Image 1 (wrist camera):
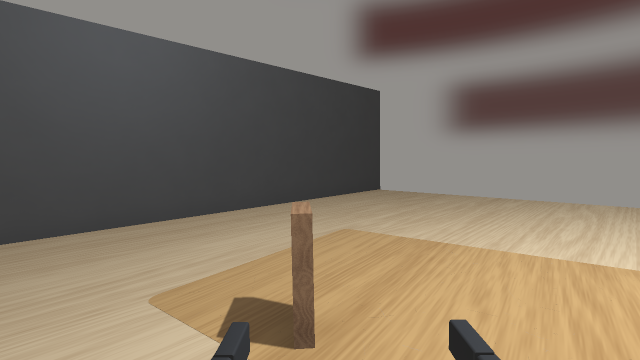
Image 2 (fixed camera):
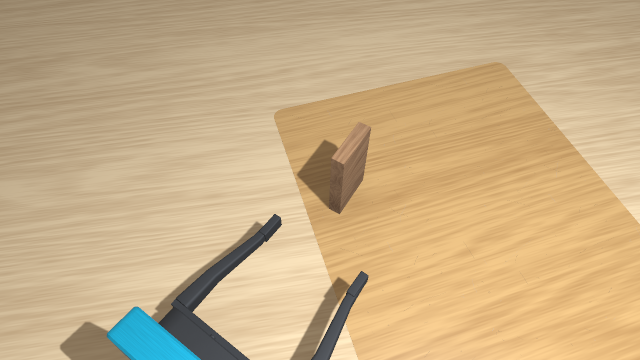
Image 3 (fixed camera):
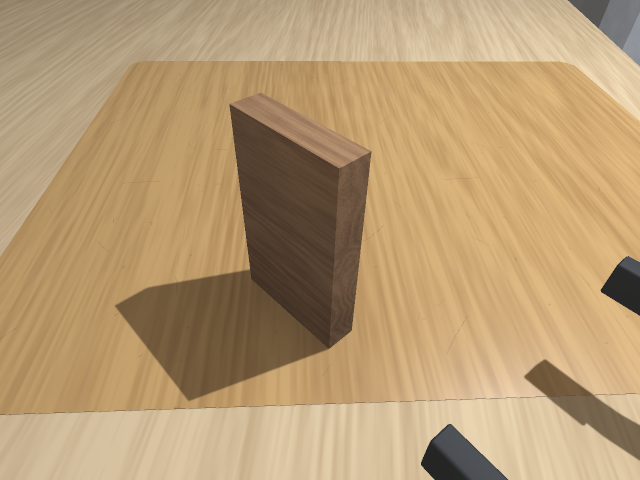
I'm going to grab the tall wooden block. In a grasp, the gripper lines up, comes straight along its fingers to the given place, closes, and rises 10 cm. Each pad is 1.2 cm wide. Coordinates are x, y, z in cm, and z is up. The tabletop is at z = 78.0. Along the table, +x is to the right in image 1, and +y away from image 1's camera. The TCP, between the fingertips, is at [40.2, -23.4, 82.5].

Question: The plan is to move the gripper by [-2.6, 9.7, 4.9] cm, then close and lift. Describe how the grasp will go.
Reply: It's held firmly, and lifts cleanly.

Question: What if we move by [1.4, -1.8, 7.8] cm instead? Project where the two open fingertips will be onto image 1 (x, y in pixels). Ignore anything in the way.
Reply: [268, 166] and [507, 162]

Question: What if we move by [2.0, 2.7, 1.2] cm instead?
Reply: [297, 287] and [466, 284]
